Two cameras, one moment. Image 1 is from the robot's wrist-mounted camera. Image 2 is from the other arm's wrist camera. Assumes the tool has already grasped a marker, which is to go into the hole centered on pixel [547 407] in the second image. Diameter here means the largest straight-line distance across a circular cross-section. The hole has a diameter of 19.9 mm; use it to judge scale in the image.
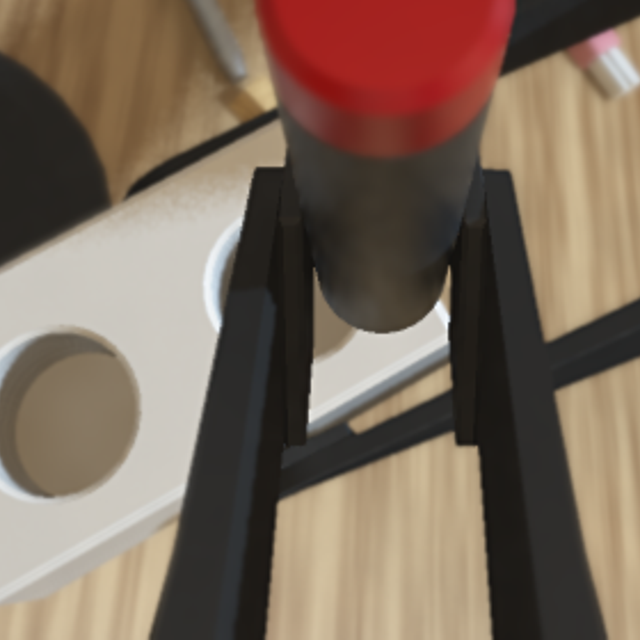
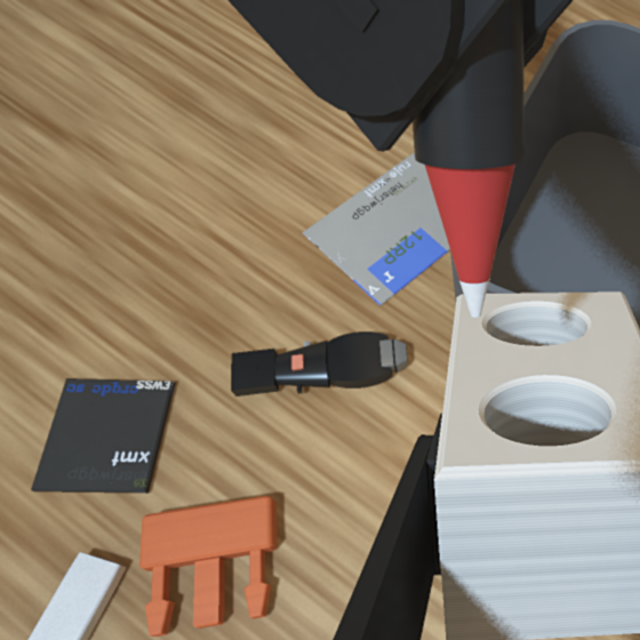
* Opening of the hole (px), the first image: (288, 283)
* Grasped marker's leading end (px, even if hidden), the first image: (381, 300)
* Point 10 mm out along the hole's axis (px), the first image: (283, 269)
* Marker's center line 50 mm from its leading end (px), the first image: (382, 203)
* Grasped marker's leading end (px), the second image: (475, 315)
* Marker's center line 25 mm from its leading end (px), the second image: (468, 121)
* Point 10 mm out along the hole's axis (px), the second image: (548, 349)
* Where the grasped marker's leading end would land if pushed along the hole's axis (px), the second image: (480, 437)
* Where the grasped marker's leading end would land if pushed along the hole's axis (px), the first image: (381, 324)

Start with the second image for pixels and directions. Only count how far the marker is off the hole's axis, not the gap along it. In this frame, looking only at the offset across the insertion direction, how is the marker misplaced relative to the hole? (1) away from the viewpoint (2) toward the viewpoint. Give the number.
2

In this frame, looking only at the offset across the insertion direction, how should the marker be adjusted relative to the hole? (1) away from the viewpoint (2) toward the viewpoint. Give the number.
1

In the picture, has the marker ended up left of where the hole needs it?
Yes

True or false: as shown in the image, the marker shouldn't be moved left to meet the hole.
True

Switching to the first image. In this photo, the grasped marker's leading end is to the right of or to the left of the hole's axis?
Right

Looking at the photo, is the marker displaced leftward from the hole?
No
